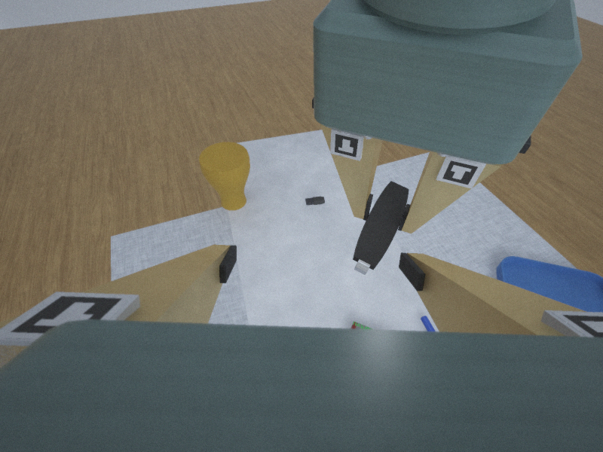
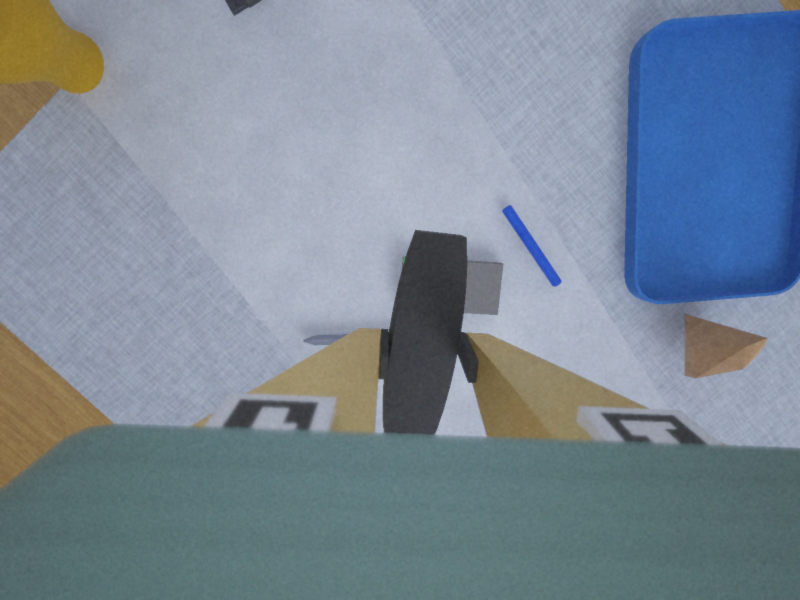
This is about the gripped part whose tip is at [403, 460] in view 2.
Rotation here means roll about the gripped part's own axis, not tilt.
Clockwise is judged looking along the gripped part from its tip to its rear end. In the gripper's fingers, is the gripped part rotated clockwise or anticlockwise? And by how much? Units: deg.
10° clockwise
